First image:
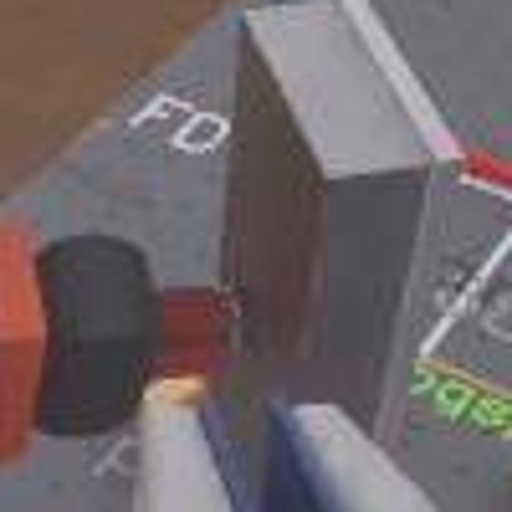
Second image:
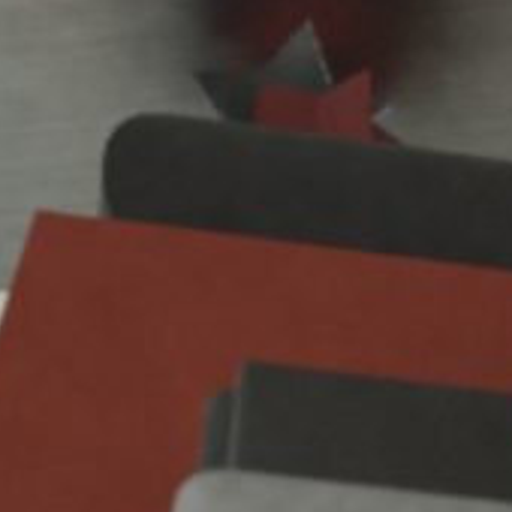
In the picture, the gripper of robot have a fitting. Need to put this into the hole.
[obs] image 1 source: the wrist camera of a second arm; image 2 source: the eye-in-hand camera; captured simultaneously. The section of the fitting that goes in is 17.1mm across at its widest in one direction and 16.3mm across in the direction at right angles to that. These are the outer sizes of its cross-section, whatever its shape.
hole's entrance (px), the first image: [243, 309]
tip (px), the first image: [221, 328]
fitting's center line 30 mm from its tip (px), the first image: [68, 341]
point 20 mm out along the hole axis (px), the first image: [142, 325]
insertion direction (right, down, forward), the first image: [0.98, -0.15, 0.10]
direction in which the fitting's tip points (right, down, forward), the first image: [0.99, -0.08, 0.14]
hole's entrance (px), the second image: [285, 119]
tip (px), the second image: [328, 133]
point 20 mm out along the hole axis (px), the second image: [292, 222]
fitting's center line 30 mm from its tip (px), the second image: [320, 316]
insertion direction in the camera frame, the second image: [-0.07, -0.53, 0.85]
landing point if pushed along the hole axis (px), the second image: [325, 113]
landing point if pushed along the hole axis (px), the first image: [242, 325]
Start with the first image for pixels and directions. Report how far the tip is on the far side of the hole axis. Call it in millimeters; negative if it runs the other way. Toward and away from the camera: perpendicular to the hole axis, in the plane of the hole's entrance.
+2.8
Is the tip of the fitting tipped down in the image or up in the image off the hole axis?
down
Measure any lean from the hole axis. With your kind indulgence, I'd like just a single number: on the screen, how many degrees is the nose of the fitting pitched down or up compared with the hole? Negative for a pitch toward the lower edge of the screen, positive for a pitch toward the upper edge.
-4°
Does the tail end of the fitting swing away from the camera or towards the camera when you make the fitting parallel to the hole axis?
away
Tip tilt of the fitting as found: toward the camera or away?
As found, the tip is tilted 2° away from the camera.
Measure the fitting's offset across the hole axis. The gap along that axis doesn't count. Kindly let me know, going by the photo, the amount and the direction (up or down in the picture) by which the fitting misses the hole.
Down, 2.9 mm
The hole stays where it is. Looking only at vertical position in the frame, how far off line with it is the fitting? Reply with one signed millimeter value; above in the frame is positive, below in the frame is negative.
-2.9 mm
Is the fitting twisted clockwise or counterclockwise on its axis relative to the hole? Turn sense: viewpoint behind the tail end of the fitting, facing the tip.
clockwise
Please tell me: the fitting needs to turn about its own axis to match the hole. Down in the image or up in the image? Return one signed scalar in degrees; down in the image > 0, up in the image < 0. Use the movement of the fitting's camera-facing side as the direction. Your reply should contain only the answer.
-13
